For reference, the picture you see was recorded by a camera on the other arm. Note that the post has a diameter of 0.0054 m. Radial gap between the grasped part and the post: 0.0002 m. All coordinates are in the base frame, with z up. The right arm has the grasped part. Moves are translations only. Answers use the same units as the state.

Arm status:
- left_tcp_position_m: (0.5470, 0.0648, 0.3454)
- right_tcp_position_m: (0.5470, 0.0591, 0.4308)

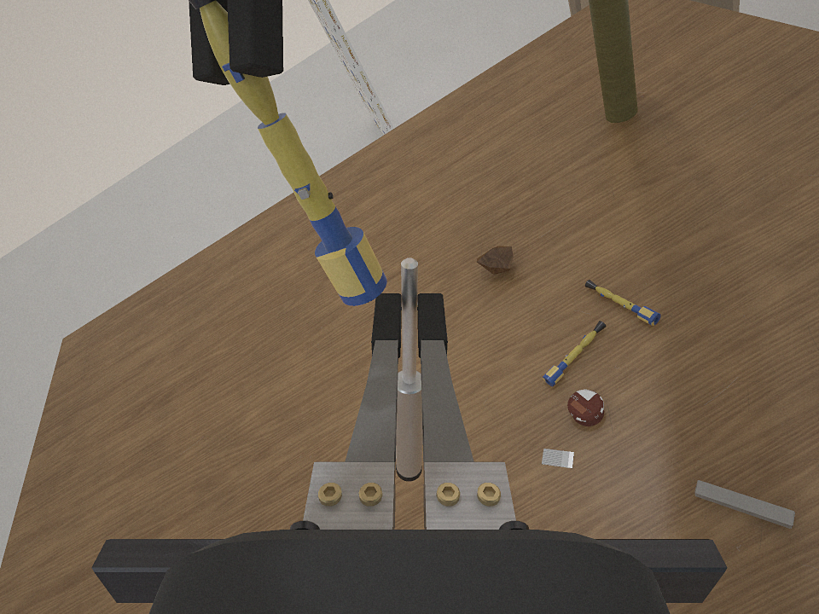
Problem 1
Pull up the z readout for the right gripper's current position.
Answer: 0.4308
